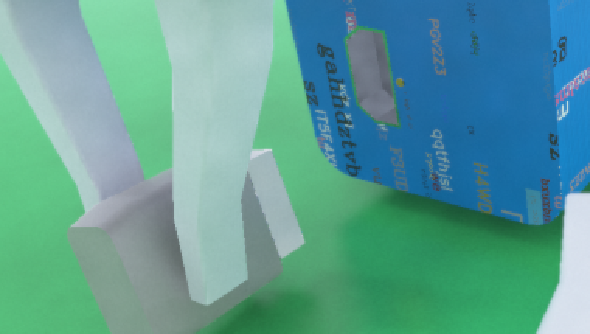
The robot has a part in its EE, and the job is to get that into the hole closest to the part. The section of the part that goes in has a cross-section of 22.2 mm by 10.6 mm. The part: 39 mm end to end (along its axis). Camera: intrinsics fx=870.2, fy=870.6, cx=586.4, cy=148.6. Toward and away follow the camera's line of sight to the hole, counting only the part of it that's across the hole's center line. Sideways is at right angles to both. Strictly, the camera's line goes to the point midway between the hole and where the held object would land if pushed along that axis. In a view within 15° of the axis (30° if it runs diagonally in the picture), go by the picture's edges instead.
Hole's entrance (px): (371, 76)
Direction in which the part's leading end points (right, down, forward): [0.44, -0.38, 0.81]
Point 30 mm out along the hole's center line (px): (273, 135)
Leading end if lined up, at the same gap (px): (285, 128)
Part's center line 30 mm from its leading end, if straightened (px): (156, 274)
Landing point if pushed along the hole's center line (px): (354, 141)
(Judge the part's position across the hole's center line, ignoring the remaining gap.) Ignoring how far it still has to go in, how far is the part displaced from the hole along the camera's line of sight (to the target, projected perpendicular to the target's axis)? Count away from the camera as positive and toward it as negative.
+18.2 mm
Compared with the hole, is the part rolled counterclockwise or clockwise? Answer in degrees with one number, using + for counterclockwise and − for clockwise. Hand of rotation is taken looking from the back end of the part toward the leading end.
14
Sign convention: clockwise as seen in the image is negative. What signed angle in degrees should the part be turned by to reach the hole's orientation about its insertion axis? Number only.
-14
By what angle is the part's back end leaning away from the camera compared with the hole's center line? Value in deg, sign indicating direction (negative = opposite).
-4
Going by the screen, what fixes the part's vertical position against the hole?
Bring it higher
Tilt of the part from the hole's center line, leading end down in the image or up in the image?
Down
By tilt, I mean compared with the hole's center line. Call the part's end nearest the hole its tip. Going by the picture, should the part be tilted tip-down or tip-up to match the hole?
tip-up
